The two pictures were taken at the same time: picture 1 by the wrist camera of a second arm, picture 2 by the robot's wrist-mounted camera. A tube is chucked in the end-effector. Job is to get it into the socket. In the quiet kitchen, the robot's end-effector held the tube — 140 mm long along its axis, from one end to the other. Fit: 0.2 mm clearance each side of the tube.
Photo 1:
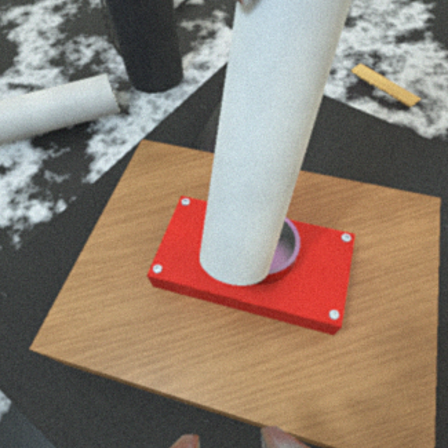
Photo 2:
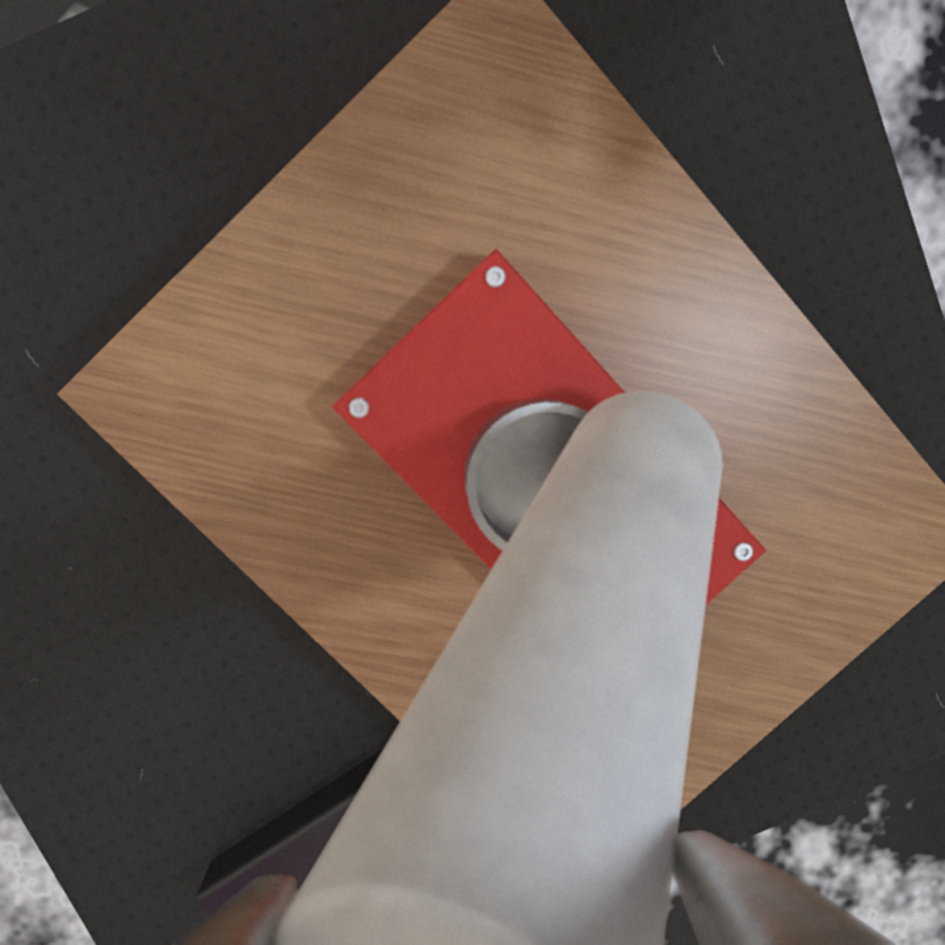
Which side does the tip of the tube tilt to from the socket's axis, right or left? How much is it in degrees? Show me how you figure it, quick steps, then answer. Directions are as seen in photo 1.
Tip at (234, 261)
50 mm back along its center line: (253, 175)
If it were straight, that would be at (233, 207)
The difference has a component of 18.4 px right
At about 2.32 px/mm, that's 18.4 / 2.32 = 7.9 mm
Its tail end leans asin(7.9 / 50) = 9° that way, so its tip points left
Final answer: Left, 9 degrees
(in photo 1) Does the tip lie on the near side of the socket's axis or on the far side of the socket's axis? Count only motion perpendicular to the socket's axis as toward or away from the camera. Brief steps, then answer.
Photo 1: tip at (234, 261), socket at (262, 240)
Photo 2: tip at (643, 462), socket at (548, 484)
Let g be the gap along the axis, d the offset away from photo 1's camera, and s the offset to the right in photo 1
s ≈ -14.9 mm
In photo 1 it looks -12.6 mm out along the axis: 0.5 g + 0.86 d + 0.06 s = -12.6
In photo 2 it looks 21.7 mm across the axis (right is positive): -0.97 d - 0.25 s = 21.7
Solving: g = 8.5 mm, d = -18.5 mm
Final answer: Near side
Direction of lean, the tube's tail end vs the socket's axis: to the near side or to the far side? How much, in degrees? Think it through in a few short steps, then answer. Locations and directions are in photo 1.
Tip at (234, 261)
50 mm back along its center line: (253, 175)
If it were straight, that would be at (233, 207)
The difference has a component of 40.4 px to the far side
At about 1.87 px/mm, that's 40.4 / 1.87 = 21.6 mm
Its tail end leans asin(21.6 / 50) = 26° that way, so its tip points to the near side
Final answer: Far side, 26 degrees
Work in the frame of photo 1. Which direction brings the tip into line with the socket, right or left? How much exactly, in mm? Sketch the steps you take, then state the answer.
Tip at (234, 261), socket at (262, 240)
Gap along the axis ≈ 8.9 mm
Pushed straight in, it lands at (234, 268)
Its miss has a component of 26.2 px left
Scale that way ≈ 1.76 px/mm
Offset = 26.2 / 1.76 = 14.9 mm
Final answer: Right, 14.9 mm
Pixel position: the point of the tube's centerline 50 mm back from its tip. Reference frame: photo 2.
(608, 562)
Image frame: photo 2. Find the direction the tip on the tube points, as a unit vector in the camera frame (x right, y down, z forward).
[0.33, -0.41, 0.85]
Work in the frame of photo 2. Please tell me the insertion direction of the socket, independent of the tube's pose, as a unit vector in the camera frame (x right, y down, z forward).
[-0.05, -0.16, 0.99]
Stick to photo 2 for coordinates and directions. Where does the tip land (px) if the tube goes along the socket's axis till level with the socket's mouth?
(634, 457)
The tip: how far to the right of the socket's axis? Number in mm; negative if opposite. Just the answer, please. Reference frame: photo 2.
22.8
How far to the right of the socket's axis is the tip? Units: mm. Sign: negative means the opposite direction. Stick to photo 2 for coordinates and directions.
22.8
